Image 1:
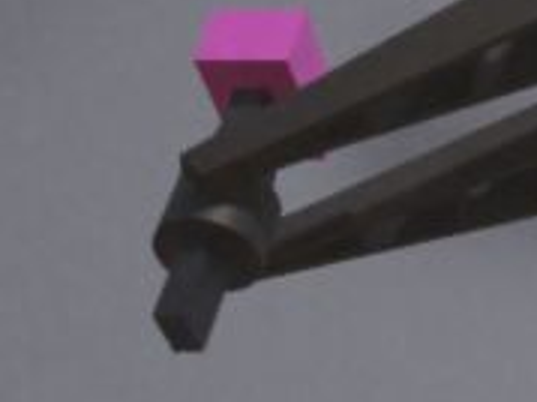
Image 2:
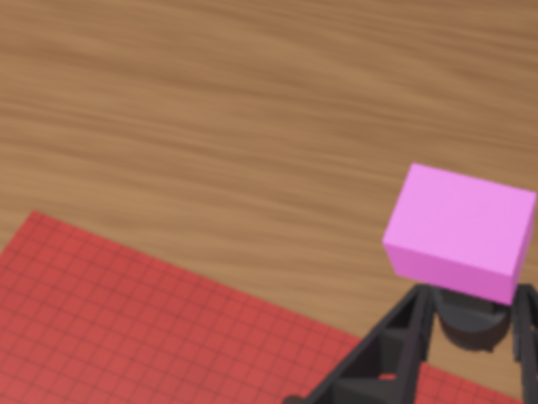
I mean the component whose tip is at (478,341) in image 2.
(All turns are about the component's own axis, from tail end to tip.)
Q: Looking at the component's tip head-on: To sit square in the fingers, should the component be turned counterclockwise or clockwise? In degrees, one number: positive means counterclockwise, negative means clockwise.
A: -16
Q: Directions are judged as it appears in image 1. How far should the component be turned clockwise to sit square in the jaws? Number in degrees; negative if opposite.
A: +16
